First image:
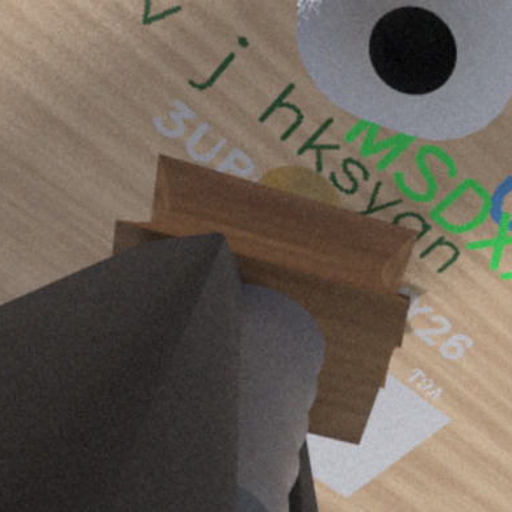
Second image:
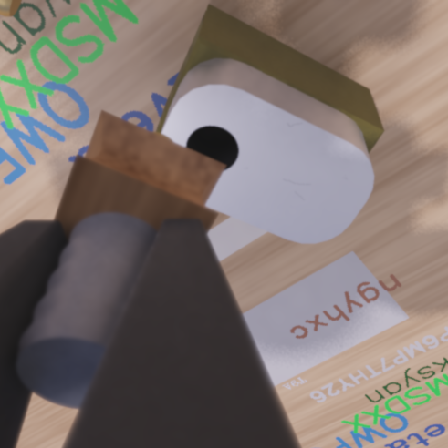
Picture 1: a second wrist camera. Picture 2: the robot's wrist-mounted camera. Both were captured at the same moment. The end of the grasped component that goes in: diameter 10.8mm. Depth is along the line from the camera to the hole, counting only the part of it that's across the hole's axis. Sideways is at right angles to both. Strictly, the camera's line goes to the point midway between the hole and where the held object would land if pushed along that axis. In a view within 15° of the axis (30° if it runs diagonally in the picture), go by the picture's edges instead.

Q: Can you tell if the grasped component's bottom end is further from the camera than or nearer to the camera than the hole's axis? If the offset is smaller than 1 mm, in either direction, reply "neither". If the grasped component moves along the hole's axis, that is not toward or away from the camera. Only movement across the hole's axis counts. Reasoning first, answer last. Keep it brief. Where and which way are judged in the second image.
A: The second image: tip at [154, 154], hole at [212, 149]
The first image: tip at [298, 201], hole at [412, 52]
Let g be the gap along the axis, d the offset away from the second image's camera, and s the offset to the right in the second image
s ≈ -11.1 mm
In the second image it looks 2.8 mm out along the axis: 0.47 g + 0.88 d + 0.08 s = 2.8
In the first image it looks -7.8 mm across the axis (right is positive): 0.98 d - 0.19 s = -7.8
Solving: g = 26.8 mm, d = -10.1 mm
Answer: Nearer
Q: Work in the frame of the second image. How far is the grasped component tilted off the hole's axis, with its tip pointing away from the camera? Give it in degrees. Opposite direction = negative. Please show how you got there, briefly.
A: If it were straight, the grasped component would be seen about 30° from end-on
It's seen about 32° from end-on
Its rear end leans 32 - 30 = 2° further from the camera, so its tip points nearer to the camera
Answer: -2
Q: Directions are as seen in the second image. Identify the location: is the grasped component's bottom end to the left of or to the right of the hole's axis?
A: Left
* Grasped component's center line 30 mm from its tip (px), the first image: [245, 356]
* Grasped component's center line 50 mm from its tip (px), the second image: [77, 372]
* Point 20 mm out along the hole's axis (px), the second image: [204, 195]
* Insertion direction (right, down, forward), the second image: [-0.04, -0.60, 0.80]
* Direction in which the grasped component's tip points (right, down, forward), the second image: [-0.01, -0.63, 0.78]
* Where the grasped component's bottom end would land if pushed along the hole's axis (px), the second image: [173, 97]
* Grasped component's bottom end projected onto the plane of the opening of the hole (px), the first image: [336, 115]
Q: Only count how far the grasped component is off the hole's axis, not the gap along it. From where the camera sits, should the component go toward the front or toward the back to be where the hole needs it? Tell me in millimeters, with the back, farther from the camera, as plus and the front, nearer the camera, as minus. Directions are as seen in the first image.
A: -13.3 mm
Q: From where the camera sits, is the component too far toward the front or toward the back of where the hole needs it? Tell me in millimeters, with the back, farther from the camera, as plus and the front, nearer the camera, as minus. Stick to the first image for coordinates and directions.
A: +13.3 mm
